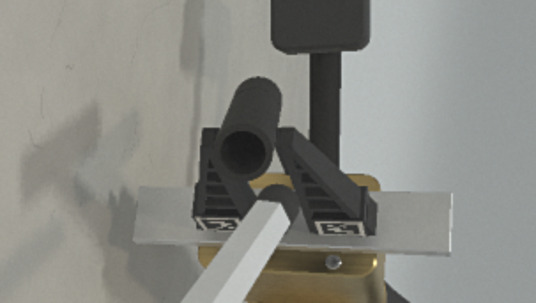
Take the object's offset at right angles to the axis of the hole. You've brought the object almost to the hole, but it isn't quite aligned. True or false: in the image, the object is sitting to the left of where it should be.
False
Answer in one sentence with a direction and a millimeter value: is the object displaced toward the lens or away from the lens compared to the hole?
It is displaced 0.9 mm away from the lens.
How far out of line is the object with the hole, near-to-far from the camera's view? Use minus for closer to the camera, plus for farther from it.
+0.9 mm
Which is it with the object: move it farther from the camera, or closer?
Move it closer to the camera, 0.9 mm.
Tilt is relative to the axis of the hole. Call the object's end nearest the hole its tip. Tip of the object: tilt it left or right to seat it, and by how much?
Left by 10.0°
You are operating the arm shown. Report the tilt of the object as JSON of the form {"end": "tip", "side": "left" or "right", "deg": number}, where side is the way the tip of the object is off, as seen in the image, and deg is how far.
{"end": "tip", "side": "right", "deg": 10.0}
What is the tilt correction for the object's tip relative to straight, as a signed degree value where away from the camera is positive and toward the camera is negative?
+2.3°
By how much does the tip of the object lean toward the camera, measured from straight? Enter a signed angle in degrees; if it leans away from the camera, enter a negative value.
2.3°
